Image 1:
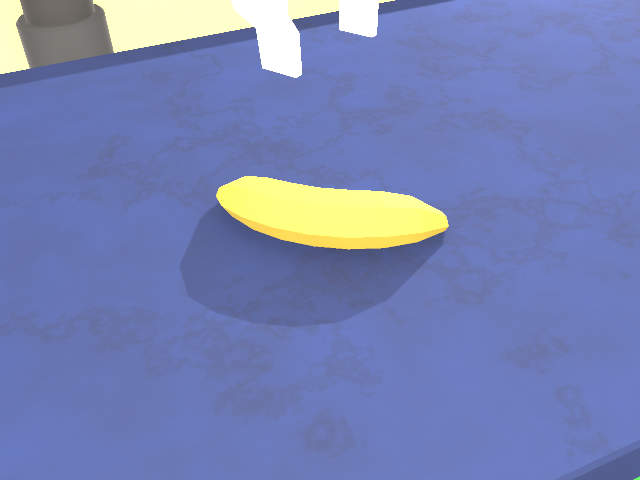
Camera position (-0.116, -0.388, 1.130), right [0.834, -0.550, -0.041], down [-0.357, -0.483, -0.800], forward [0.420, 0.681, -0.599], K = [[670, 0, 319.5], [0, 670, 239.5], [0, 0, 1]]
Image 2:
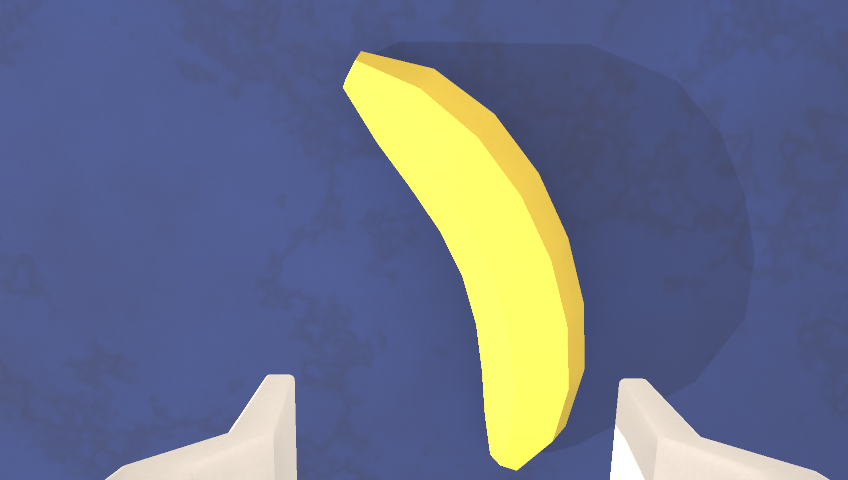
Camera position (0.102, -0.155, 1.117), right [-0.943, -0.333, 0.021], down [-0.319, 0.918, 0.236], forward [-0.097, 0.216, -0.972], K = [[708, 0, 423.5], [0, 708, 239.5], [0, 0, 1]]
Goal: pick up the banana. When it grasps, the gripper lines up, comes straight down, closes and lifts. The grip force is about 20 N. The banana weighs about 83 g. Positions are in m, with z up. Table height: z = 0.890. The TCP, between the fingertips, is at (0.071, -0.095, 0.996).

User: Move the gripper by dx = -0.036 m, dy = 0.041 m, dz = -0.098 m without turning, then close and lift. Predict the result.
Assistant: It's held firmly, and lifts cleanly.

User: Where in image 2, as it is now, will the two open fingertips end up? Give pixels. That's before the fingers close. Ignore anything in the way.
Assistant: (408, 422) and (584, 424)

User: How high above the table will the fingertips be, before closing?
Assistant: 0.008 m
